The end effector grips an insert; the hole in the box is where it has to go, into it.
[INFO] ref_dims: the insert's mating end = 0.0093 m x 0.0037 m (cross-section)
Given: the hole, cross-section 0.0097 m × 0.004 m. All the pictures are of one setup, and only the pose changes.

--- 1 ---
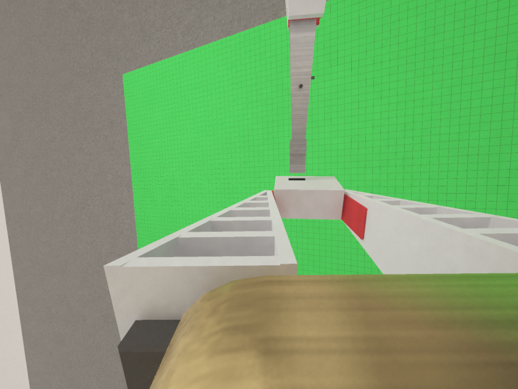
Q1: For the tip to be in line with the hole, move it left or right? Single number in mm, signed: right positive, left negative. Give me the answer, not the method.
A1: 0

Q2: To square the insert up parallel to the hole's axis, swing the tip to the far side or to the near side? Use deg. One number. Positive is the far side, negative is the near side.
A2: 0

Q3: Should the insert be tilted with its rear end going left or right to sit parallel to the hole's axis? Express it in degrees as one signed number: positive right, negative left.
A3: 0

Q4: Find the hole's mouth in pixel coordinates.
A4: (296, 179)

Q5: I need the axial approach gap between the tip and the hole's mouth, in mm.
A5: 4

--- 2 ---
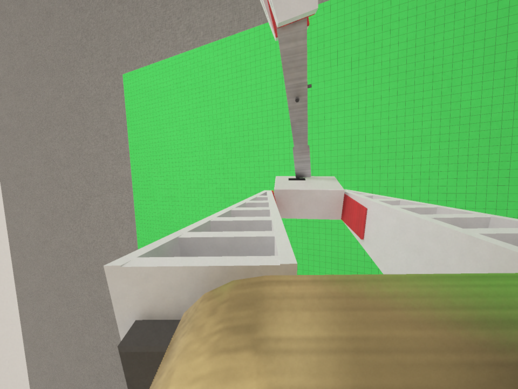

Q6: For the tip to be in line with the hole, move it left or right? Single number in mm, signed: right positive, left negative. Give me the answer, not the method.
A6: -4

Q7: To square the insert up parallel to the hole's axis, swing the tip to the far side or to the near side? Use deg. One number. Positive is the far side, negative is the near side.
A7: -15

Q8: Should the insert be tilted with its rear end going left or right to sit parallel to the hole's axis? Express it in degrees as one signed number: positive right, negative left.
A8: 6

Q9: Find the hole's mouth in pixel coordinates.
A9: (296, 179)

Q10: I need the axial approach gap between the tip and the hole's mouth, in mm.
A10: 1

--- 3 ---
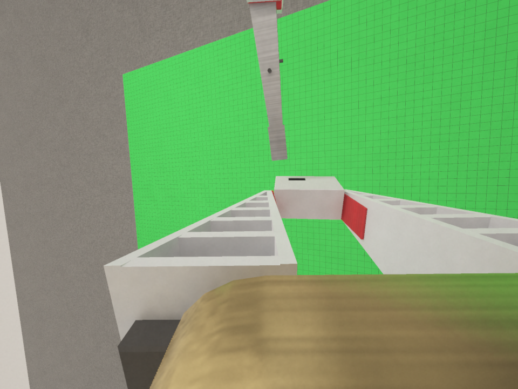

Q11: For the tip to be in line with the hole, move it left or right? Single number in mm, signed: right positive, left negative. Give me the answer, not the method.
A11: 10

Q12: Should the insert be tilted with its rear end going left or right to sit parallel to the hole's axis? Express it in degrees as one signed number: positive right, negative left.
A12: 6

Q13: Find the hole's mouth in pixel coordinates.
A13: (296, 179)

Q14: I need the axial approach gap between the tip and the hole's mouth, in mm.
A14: 12

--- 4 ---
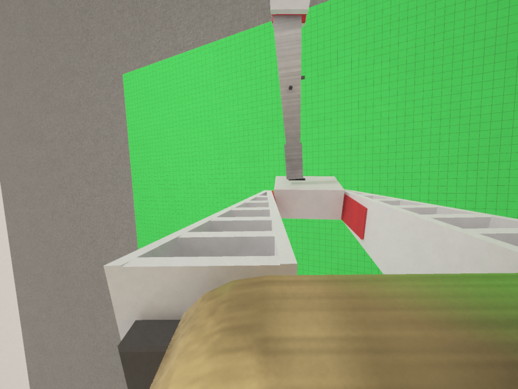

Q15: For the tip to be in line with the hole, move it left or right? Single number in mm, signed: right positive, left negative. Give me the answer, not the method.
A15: 1

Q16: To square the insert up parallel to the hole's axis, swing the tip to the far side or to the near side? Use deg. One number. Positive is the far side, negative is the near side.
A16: -1

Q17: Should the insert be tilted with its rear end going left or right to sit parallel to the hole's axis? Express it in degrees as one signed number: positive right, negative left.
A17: 4

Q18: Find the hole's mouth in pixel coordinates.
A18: (296, 179)

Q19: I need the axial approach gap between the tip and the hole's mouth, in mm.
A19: 3

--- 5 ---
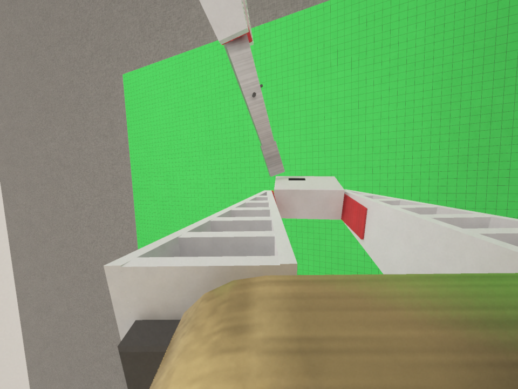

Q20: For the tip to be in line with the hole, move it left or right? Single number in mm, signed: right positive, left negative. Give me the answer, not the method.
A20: 12

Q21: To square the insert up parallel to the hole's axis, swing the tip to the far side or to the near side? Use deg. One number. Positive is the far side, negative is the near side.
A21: 5

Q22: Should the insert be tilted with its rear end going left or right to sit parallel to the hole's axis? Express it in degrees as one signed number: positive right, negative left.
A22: 17

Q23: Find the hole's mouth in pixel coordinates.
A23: (296, 179)

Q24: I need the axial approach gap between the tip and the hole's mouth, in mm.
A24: 3
